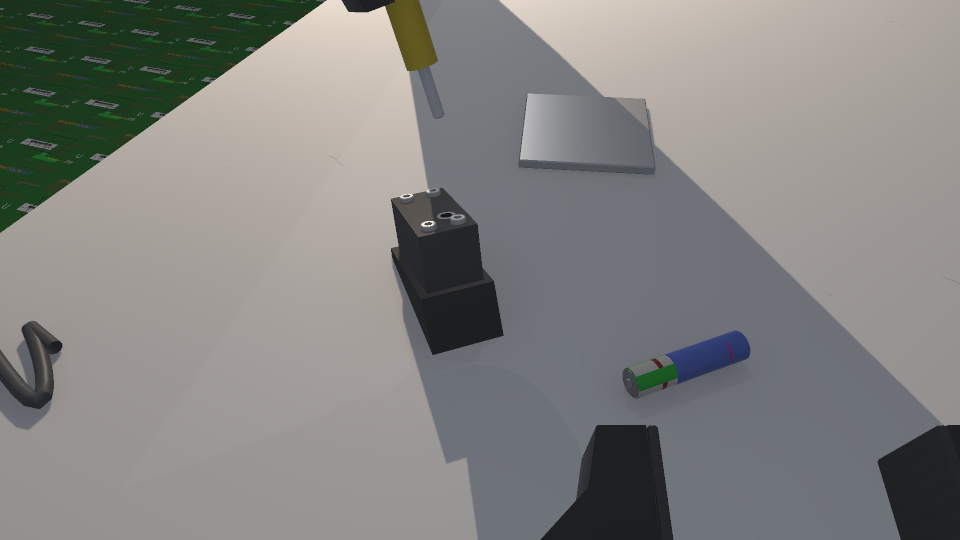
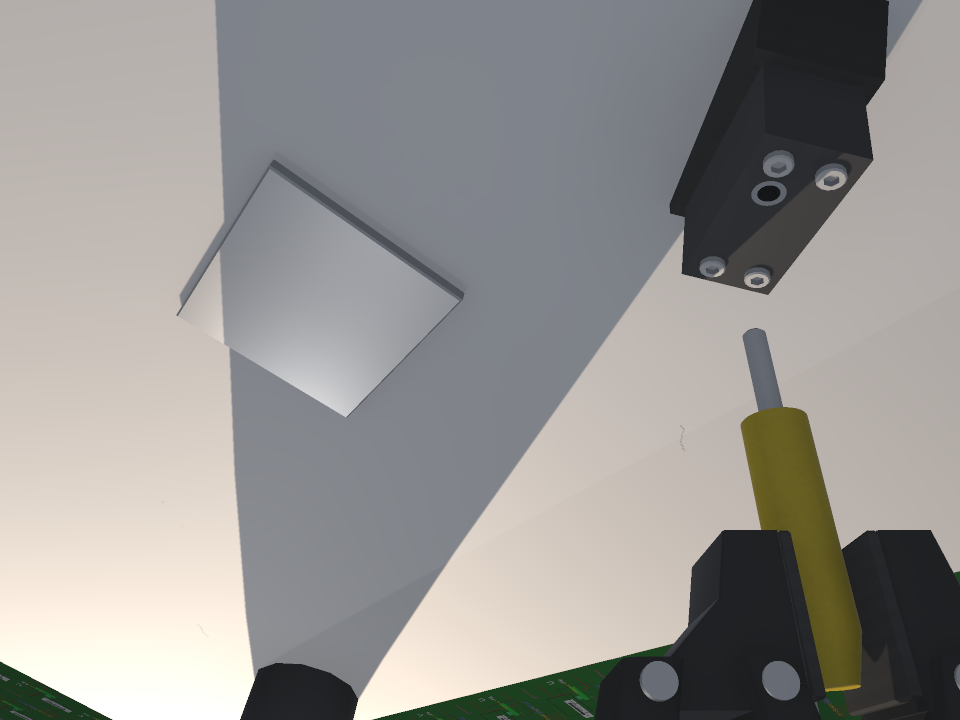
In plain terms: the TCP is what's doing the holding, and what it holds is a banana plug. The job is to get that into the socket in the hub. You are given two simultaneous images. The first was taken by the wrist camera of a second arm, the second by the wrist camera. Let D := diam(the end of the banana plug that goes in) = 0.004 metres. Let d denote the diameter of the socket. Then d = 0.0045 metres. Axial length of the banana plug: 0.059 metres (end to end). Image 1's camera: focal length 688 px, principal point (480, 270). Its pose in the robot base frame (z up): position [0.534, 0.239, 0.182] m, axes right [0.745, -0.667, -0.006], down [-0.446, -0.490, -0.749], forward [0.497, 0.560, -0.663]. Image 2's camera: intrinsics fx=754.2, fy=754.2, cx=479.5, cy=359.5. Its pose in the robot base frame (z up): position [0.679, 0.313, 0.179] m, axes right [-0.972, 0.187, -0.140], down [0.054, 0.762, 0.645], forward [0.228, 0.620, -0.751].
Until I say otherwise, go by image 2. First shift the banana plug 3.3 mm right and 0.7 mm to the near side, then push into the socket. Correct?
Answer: Not yet. Tilt the banana plug's tail end 10 deg left and 5 deg to the near side, pivoting on its tip. Then make that move, and slide it straight in.
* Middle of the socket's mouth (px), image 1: (446, 215)
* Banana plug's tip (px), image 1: (439, 117)
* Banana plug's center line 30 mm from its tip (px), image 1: (410, 28)
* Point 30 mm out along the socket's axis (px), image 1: (435, 132)
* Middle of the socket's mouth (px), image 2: (768, 193)
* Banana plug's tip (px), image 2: (753, 332)
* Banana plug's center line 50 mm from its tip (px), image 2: (818, 619)
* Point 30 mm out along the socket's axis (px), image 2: (772, 309)
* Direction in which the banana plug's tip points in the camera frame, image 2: [0.00, -0.85, 0.52]
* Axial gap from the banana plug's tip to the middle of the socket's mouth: 34.5 mm
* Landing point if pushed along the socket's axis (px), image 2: (751, 197)
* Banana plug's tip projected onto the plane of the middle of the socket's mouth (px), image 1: (451, 212)
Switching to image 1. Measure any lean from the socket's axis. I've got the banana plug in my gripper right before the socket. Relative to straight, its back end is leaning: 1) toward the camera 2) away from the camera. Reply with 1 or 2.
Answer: 1
